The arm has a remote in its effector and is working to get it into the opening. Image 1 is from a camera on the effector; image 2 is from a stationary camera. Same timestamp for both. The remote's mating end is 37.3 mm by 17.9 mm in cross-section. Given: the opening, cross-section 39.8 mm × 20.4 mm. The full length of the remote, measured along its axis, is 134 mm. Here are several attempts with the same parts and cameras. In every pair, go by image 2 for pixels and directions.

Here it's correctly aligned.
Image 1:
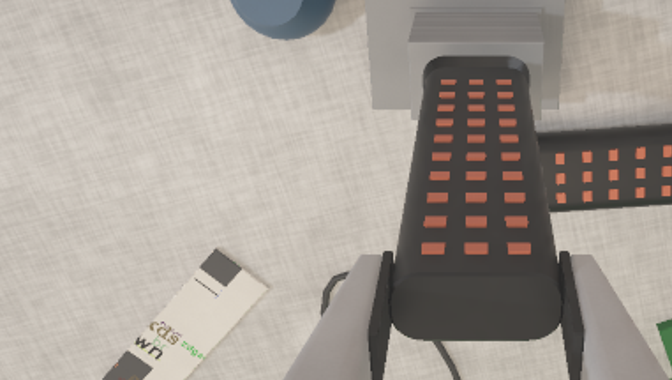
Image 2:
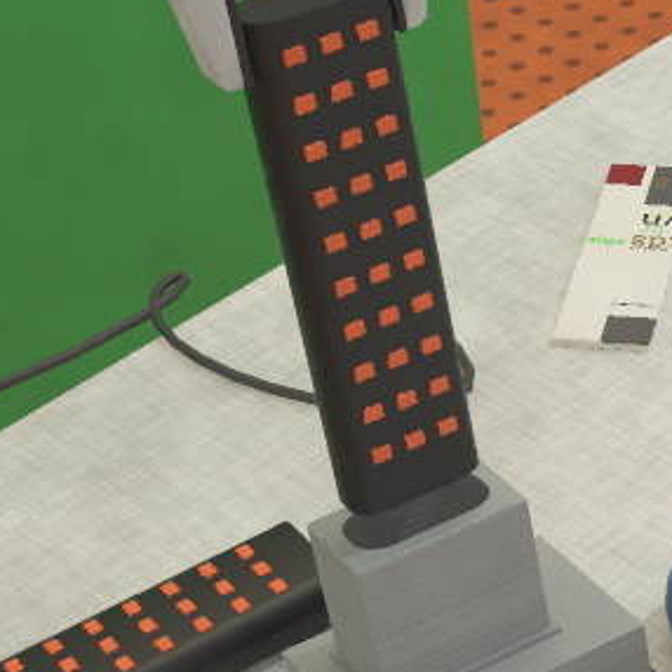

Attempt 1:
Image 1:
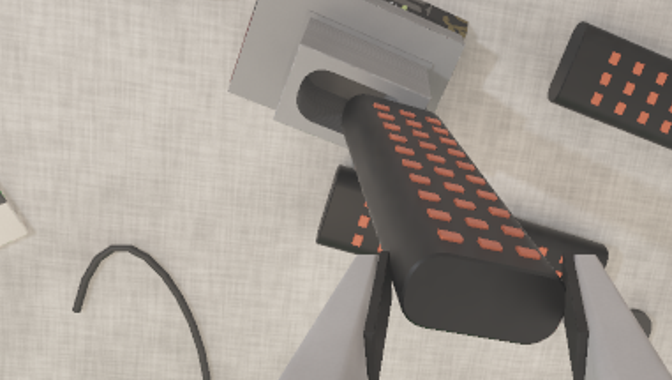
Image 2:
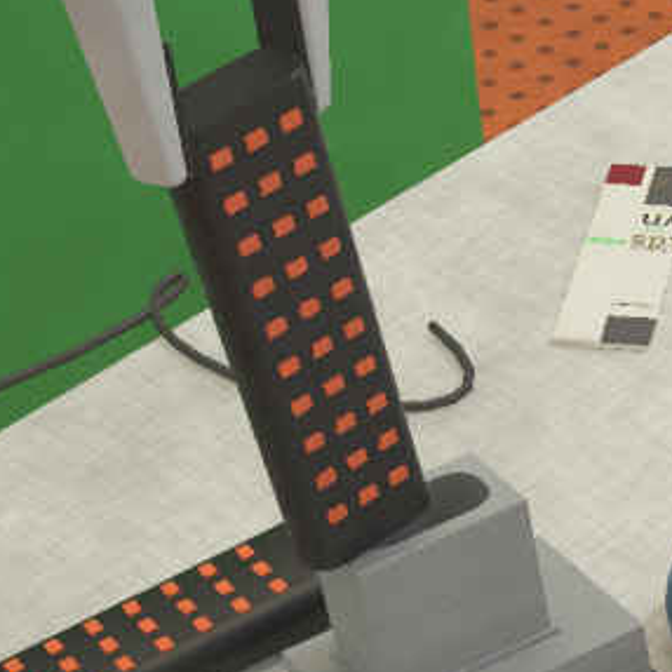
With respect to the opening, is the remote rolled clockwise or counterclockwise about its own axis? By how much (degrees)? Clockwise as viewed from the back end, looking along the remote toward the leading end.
counterclockwise, 5.6 deg

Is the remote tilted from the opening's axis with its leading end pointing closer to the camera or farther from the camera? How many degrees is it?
farther, 8.4 deg

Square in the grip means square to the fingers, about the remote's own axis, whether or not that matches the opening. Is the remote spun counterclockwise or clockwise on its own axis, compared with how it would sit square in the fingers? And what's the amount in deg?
clockwise, 18.9 deg
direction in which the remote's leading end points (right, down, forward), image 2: [0.15, 0.73, 0.66]

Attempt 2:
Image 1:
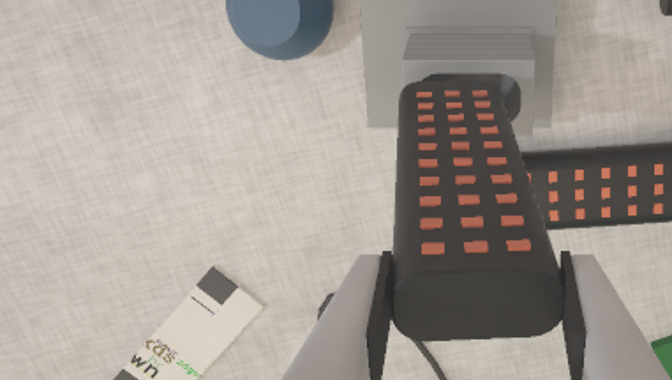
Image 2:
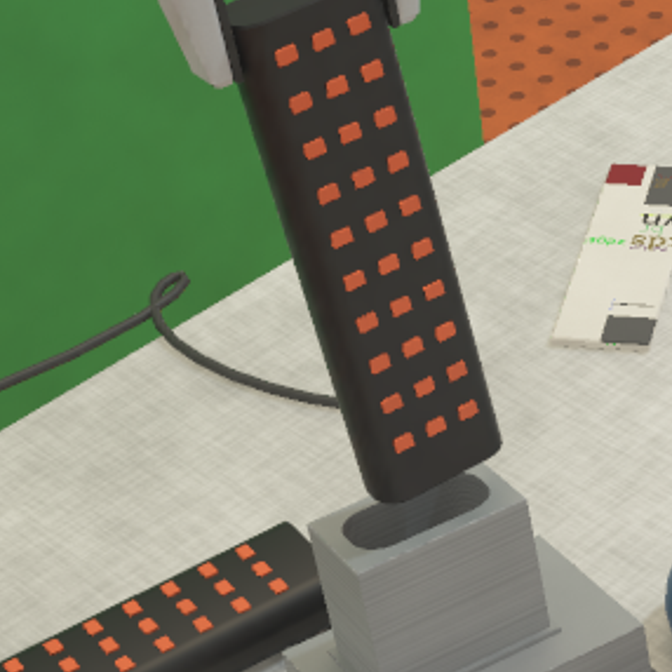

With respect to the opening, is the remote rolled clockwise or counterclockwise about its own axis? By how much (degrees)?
0.0 deg

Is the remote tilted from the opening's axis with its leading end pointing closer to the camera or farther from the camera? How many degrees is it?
farther, 1.6 deg

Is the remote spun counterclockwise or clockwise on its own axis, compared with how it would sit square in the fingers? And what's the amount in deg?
0.0 deg
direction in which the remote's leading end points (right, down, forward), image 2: [0.18, 0.80, 0.57]

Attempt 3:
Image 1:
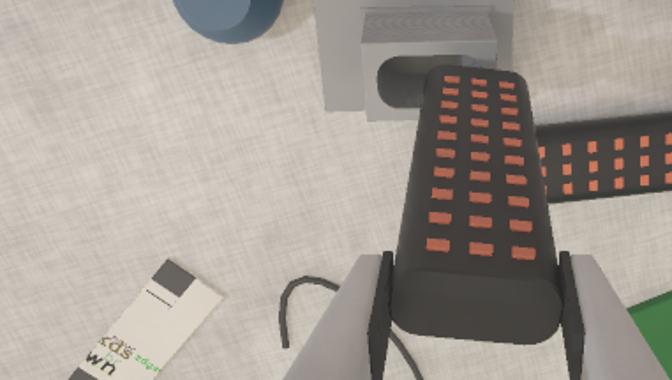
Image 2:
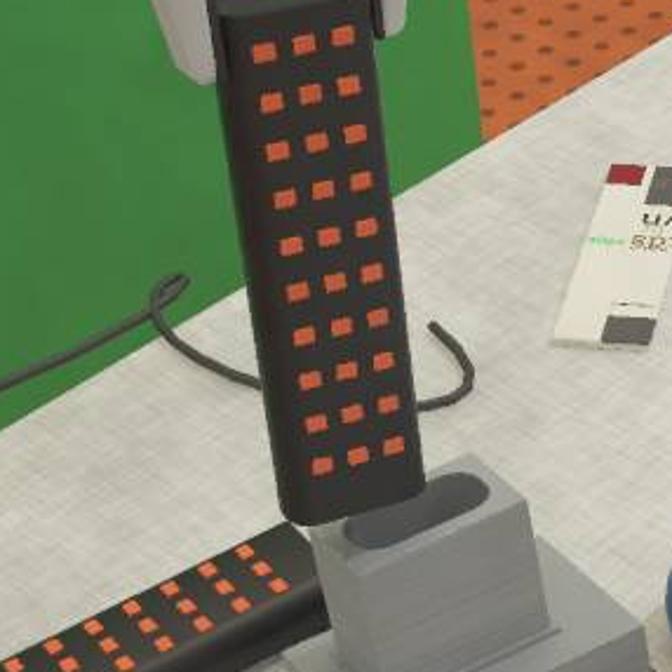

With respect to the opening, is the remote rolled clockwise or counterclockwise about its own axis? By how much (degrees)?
clockwise, 6.5 deg

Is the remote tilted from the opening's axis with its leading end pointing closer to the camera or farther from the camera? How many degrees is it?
closer, 1.5 deg

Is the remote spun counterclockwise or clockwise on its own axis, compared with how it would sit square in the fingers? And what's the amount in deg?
clockwise, 6.5 deg
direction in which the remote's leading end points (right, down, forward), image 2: [0.05, 0.86, 0.51]

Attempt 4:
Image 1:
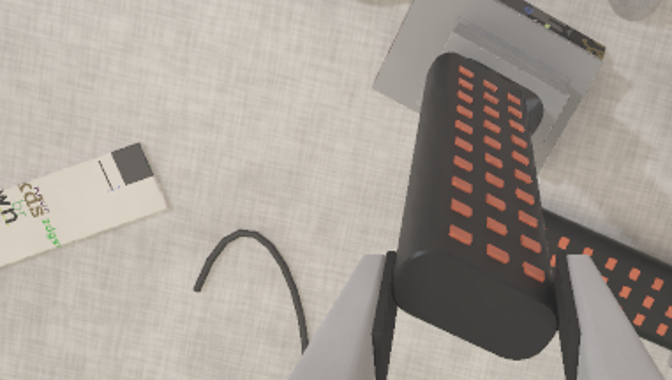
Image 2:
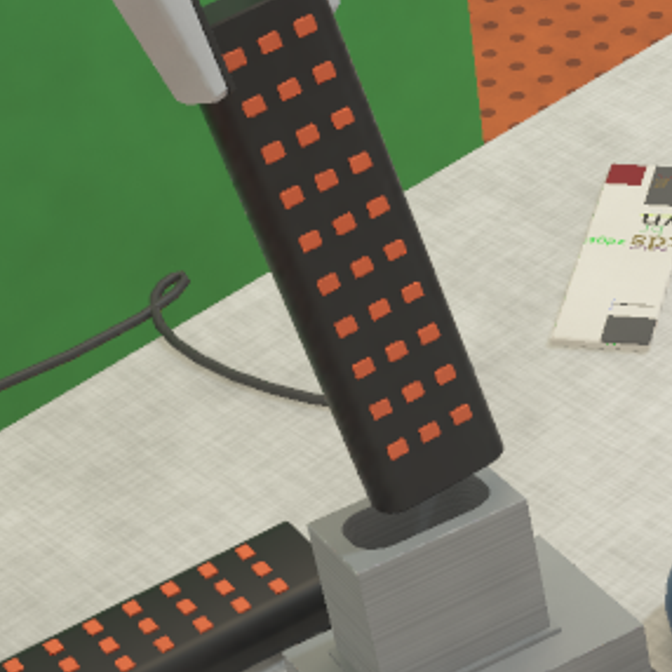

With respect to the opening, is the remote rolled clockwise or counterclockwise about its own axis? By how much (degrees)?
clockwise, 2.4 deg

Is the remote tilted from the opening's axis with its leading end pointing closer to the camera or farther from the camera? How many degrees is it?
closer, 5.0 deg

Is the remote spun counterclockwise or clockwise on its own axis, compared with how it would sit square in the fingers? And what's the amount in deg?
clockwise, 30.4 deg
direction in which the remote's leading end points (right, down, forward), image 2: [0.30, 0.83, 0.48]
